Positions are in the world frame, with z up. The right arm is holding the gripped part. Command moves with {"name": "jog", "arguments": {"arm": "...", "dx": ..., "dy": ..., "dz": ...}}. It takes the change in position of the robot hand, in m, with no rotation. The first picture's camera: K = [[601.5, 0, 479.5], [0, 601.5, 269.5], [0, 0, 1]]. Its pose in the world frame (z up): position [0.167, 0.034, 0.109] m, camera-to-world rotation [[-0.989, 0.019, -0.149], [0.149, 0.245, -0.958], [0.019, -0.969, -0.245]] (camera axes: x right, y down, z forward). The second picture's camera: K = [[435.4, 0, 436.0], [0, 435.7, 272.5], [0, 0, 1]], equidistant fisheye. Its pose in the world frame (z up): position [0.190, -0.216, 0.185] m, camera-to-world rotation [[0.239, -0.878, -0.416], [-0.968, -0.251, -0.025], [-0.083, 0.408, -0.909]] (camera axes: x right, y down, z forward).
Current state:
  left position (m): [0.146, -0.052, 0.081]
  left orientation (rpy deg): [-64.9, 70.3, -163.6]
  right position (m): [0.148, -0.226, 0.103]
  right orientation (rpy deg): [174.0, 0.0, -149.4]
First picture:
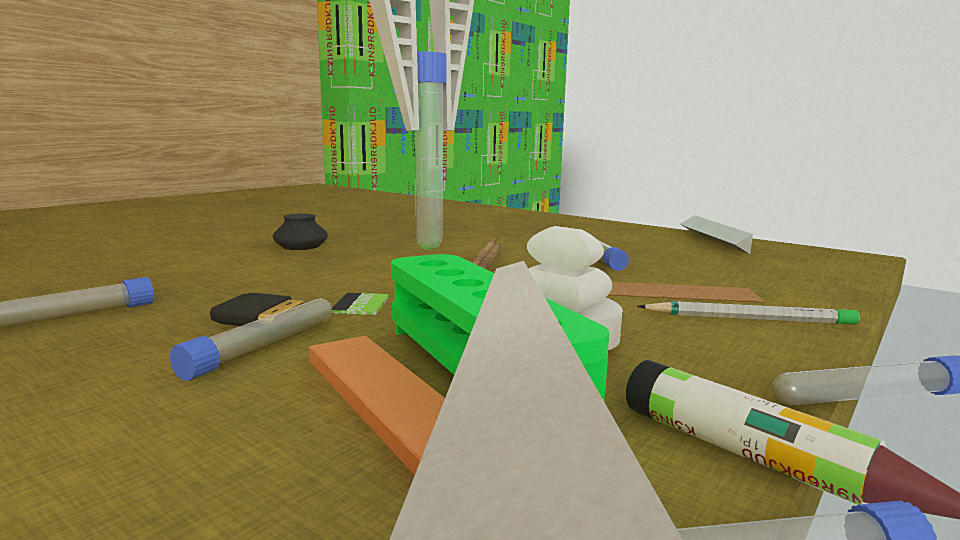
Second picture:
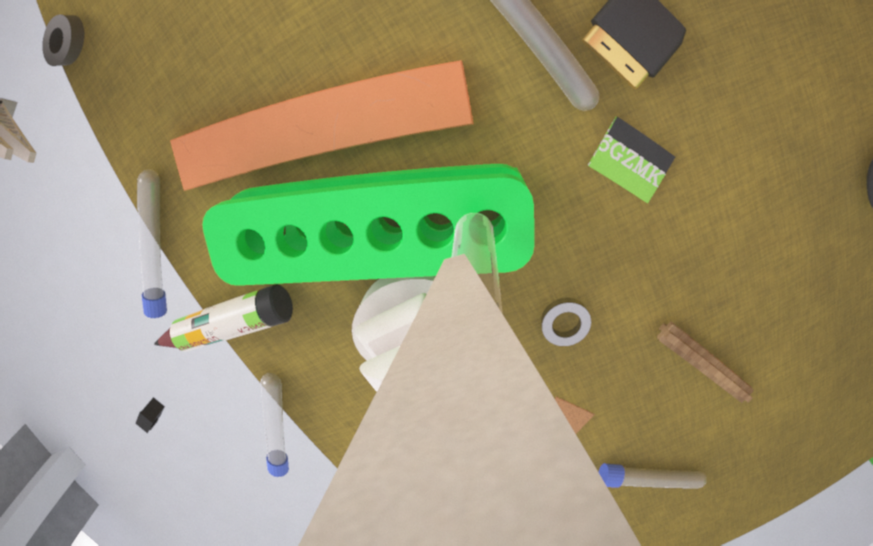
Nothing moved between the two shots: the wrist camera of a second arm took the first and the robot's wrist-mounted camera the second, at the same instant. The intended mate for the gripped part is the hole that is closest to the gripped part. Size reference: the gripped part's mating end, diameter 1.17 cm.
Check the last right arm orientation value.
[174.0, 0.0, -149.4]
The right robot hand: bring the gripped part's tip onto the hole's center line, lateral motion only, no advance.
{"name": "jog", "arguments": {"arm": "right", "dx": -0.002, "dy": -0.005, "dz": 0.000}}
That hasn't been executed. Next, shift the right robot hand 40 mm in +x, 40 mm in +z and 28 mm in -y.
{"name": "jog", "arguments": {"arm": "right", "dx": 0.040, "dy": -0.028, "dz": 0.040}}
